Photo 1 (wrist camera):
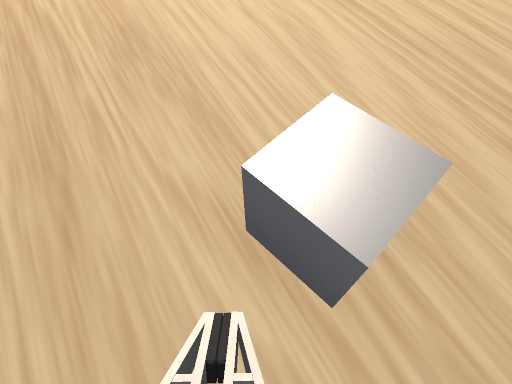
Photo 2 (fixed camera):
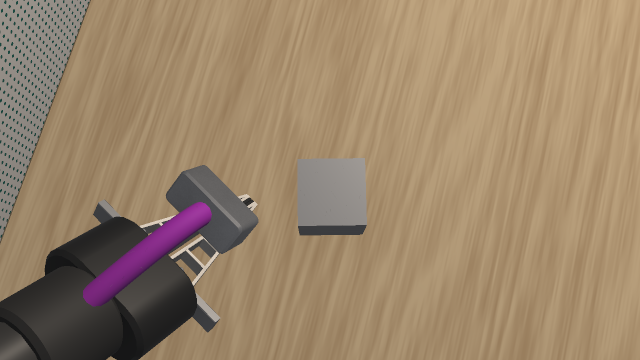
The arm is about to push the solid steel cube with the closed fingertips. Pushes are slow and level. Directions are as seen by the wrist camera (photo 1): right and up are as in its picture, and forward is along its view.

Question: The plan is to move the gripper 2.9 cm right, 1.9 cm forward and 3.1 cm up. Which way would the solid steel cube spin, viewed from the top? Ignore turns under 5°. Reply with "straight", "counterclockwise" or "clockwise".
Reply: straight
